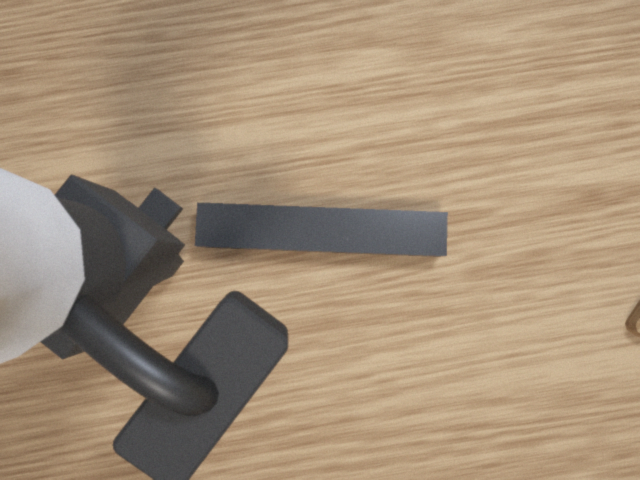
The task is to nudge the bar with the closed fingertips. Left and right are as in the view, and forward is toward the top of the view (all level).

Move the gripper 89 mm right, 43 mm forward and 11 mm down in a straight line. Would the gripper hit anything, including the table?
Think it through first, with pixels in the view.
Path of the gripper's tip: (176, 266) to (300, 210)
Height above the table: 16 mm to 5 mm
After 15 mm, a finger hits the bar at (196, 246).
Answer: Yes
